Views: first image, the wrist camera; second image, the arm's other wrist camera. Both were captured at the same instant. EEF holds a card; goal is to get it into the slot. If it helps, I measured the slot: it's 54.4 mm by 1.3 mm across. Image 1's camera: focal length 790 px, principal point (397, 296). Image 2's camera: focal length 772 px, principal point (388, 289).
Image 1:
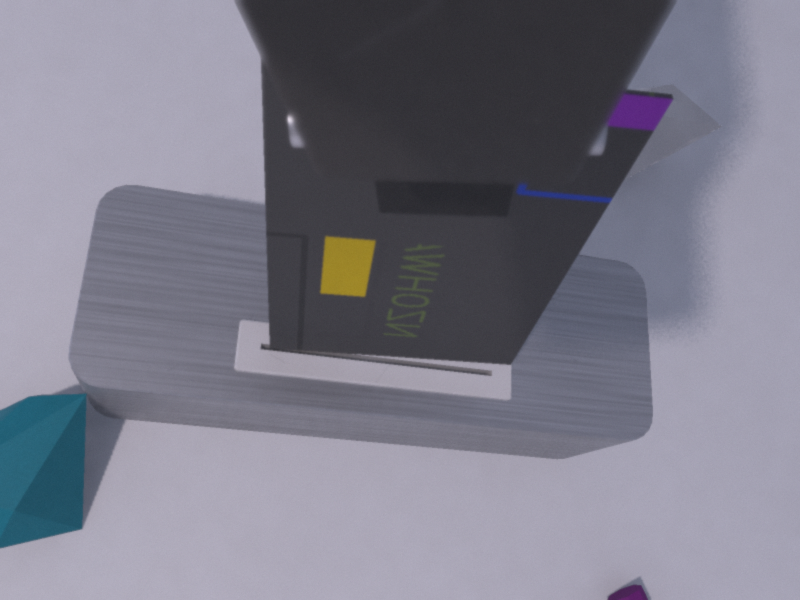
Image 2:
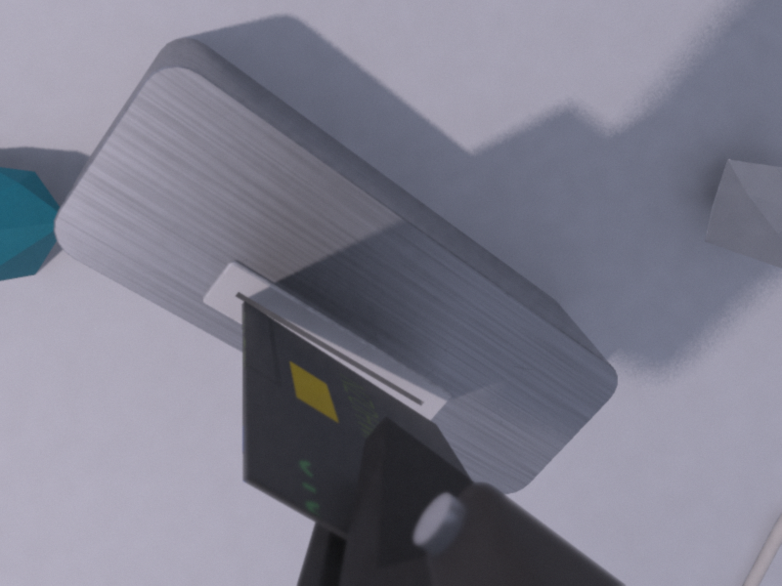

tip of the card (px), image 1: (392, 355)
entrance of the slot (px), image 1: (380, 360)
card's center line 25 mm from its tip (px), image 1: (407, 301)
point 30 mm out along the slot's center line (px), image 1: (417, 324)
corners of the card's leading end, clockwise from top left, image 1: (276, 345), (504, 361), (504, 365), (276, 349)
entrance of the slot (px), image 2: (335, 352)
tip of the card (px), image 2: (343, 366)
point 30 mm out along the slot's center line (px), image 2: (353, 427)
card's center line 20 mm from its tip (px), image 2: (355, 396)
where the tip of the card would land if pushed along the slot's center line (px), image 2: (340, 355)
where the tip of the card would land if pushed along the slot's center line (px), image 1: (386, 360)
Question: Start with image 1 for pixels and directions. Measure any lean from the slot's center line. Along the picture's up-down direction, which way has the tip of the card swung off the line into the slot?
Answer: Downward
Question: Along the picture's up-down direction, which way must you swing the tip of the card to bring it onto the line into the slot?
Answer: Upward
